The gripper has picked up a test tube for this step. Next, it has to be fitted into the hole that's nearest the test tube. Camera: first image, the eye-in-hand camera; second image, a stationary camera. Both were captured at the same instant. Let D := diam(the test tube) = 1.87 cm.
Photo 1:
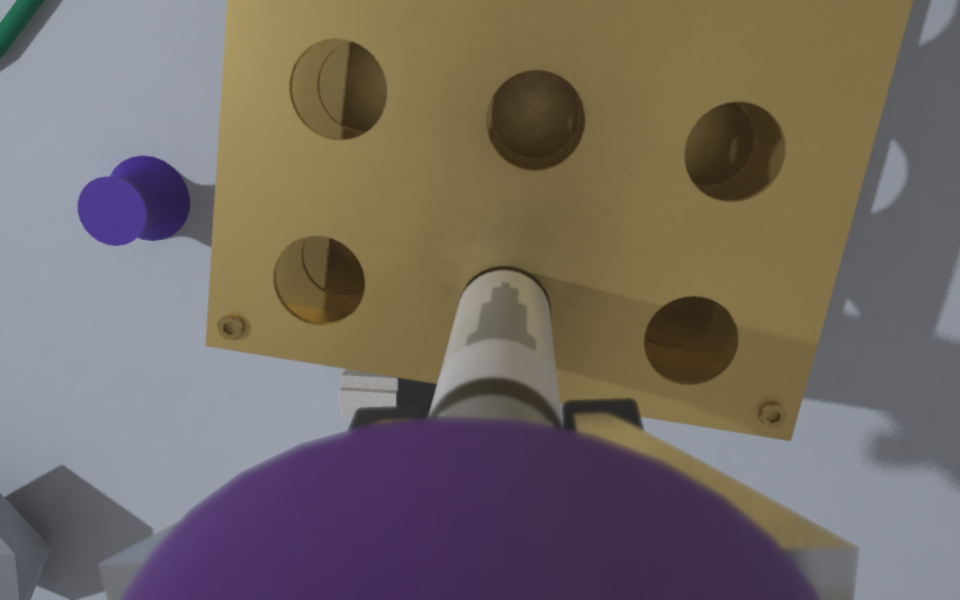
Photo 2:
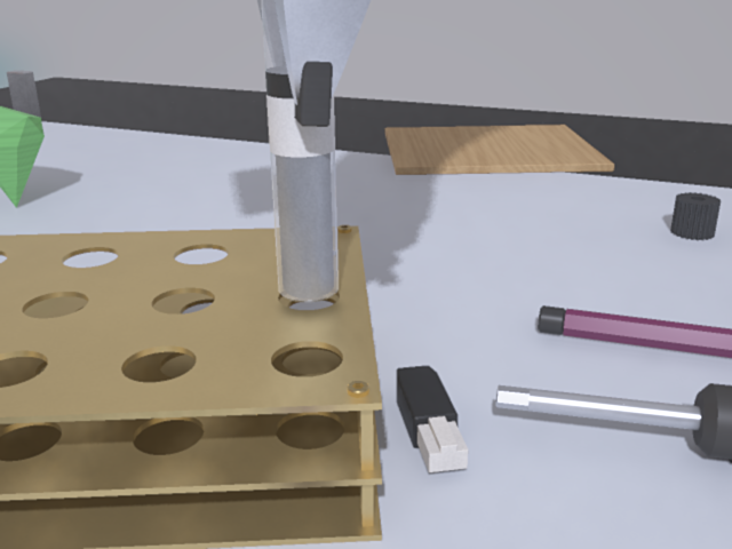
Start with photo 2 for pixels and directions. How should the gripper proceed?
It's lined up and straight, so slide it straight in.
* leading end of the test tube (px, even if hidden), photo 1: (503, 313)
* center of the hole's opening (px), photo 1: (504, 311)
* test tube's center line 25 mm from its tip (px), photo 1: (500, 353)
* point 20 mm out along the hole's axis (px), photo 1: (501, 341)
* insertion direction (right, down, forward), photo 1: [0.06, -0.27, 0.96]
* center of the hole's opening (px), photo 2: (309, 296)
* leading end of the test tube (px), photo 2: (308, 291)
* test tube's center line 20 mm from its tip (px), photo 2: (306, 230)
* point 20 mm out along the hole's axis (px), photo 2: (306, 236)
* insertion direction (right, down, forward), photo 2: [0.01, 0.92, 0.40]
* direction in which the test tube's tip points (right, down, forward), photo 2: [0.01, 0.92, 0.39]
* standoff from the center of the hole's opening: 1.9 mm
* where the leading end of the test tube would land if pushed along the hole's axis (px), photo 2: (309, 296)
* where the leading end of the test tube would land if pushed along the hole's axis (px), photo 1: (504, 311)
